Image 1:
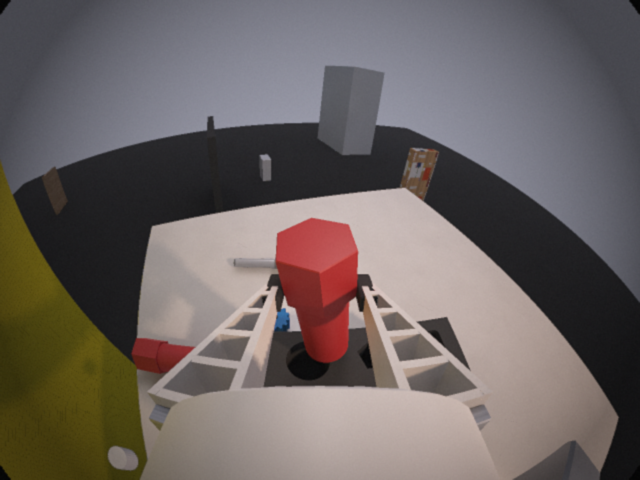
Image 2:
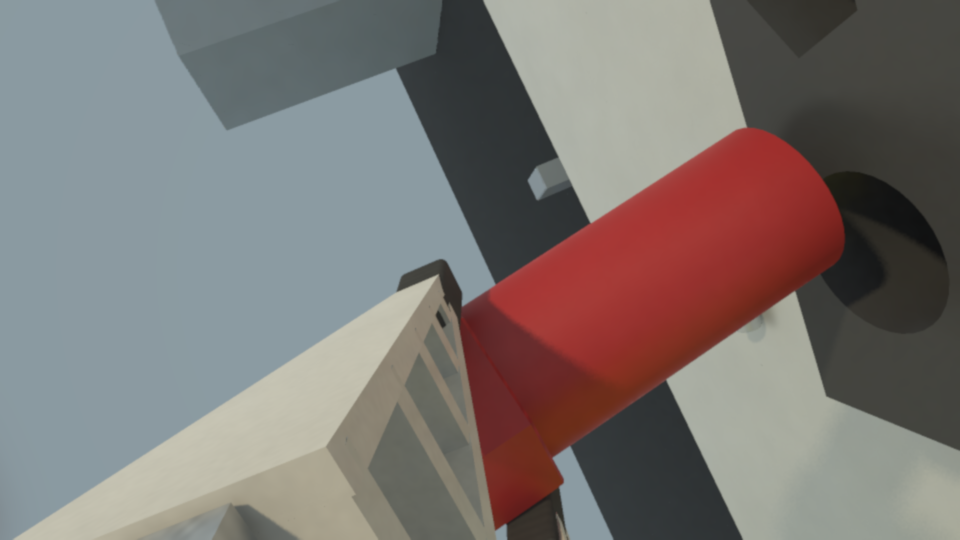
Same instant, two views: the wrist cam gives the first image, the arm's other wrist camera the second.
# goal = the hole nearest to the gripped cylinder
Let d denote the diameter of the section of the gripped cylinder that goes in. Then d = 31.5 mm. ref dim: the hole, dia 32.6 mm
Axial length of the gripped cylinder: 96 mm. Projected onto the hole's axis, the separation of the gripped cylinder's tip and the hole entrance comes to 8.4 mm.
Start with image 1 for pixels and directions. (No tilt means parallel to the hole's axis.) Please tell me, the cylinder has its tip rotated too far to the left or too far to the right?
Too far to the right.

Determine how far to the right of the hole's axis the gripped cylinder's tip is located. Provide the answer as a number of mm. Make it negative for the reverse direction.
11

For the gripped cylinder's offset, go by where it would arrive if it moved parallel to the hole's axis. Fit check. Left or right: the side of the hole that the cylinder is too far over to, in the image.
Right

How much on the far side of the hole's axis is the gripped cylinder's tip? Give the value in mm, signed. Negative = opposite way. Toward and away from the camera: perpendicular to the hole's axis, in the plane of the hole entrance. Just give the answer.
13

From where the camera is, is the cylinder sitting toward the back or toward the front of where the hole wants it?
back

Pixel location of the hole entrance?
(308, 360)

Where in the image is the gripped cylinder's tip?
(326, 343)

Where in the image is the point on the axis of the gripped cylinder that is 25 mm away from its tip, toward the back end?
(324, 325)

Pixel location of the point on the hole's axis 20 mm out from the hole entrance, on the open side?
(309, 349)

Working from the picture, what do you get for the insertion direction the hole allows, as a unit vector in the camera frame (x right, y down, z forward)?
[-0.09, 0.78, 0.62]

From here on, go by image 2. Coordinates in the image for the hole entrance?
(869, 253)

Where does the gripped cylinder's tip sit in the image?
(777, 199)

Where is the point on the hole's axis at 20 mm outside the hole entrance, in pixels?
(780, 296)

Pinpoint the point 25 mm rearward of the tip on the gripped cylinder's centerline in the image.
(673, 269)

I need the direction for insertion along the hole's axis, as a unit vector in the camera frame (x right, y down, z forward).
[0.90, -0.39, 0.19]

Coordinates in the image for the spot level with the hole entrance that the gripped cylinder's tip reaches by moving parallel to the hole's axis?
(813, 183)

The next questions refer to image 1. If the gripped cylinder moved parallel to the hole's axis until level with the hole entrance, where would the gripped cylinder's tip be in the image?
(325, 348)

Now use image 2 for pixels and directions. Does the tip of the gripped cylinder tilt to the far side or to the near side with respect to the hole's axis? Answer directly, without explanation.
near side

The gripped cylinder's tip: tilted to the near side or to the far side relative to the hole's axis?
near side
